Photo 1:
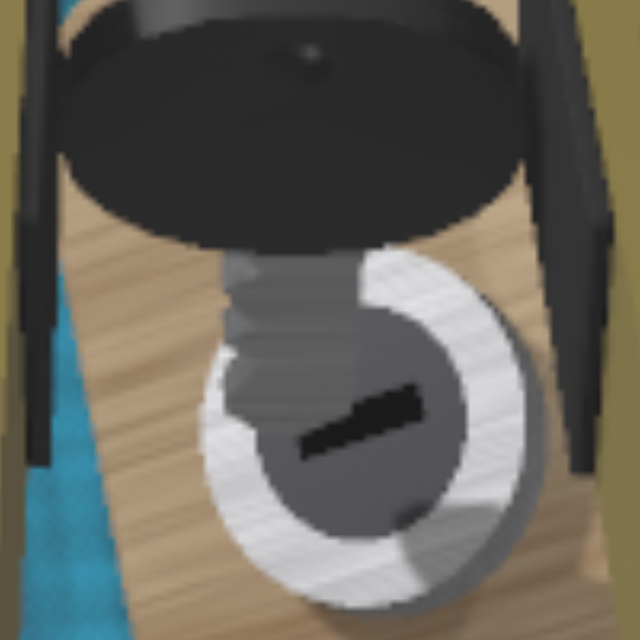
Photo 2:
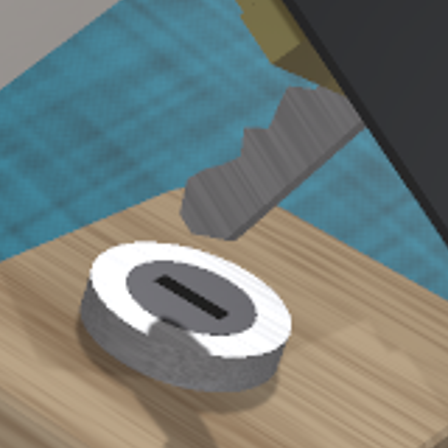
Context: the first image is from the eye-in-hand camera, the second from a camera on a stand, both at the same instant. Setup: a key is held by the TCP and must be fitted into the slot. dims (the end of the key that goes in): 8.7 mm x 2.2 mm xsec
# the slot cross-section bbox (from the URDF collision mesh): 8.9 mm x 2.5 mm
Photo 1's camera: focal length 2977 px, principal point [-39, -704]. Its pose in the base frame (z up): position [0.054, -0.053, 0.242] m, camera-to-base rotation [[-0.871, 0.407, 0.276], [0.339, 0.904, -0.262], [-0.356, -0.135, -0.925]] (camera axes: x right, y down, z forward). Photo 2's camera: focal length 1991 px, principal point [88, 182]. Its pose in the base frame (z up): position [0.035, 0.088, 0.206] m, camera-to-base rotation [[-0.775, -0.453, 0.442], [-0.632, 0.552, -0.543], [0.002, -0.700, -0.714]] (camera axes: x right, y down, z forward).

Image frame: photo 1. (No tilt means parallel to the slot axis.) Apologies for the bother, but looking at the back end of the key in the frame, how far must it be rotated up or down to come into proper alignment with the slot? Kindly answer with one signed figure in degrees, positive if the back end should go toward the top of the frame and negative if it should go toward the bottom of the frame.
-23°
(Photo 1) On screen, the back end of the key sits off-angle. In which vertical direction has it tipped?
Up
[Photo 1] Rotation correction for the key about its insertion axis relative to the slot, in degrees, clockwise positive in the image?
-10
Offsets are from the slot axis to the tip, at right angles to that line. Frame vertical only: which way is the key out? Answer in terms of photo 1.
Toward the bottom
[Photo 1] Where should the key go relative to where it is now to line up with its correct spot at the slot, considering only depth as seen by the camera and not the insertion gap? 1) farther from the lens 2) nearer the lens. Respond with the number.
2
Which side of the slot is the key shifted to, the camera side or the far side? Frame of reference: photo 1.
The far side, 1 mm.
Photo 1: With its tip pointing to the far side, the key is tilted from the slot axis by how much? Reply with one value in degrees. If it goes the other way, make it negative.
14
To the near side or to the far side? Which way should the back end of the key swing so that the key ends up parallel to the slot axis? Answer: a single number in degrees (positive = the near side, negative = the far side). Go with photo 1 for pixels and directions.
-14
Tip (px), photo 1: [280, 416]
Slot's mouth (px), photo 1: [359, 420]
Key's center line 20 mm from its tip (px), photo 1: [286, 261]
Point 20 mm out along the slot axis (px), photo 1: [238, 352]
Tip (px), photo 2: [191, 223]
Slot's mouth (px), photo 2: [191, 297]
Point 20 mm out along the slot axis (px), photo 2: [245, 135]
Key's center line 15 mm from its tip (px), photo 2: [288, 136]
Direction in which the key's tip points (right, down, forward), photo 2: [-0.64, 0.60, 0.47]
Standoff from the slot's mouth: 8 mm
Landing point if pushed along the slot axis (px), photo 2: [170, 288]
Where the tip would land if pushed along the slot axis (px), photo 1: [328, 442]
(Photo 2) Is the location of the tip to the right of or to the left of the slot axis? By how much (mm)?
2 mm left
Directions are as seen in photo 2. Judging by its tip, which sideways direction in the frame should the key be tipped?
Right
